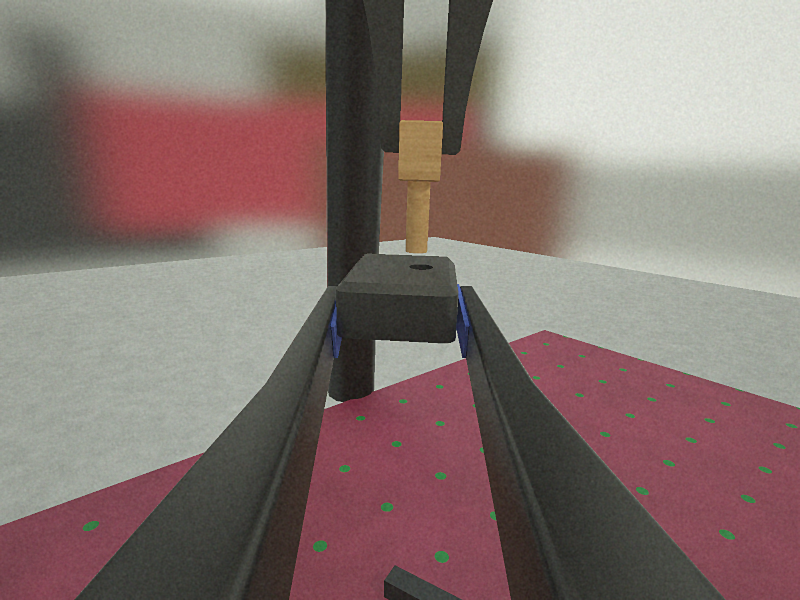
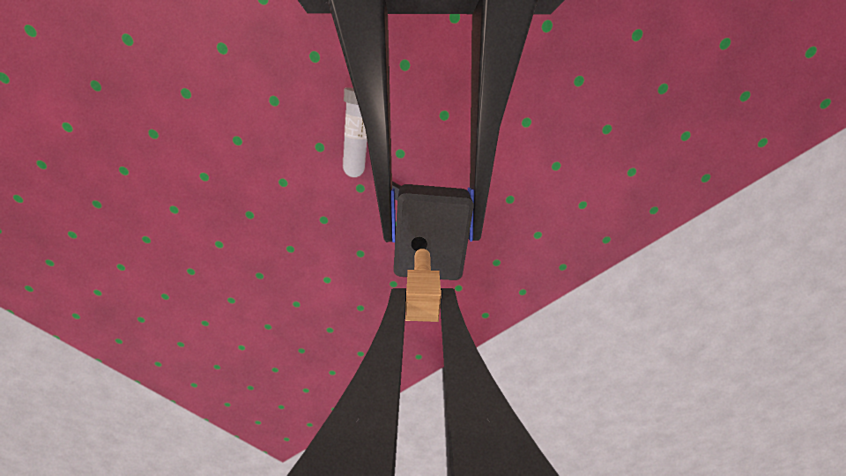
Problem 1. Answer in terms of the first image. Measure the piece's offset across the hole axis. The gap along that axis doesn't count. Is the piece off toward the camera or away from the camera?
away from the camera

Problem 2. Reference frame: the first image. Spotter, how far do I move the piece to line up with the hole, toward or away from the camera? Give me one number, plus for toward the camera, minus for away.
+3.6 mm

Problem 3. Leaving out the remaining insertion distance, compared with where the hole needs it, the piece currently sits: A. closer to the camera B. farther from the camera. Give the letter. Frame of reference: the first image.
B

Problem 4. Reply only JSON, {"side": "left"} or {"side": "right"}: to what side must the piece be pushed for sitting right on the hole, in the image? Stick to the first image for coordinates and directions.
{"side": "right"}

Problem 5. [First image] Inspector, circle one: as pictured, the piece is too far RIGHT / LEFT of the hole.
Left
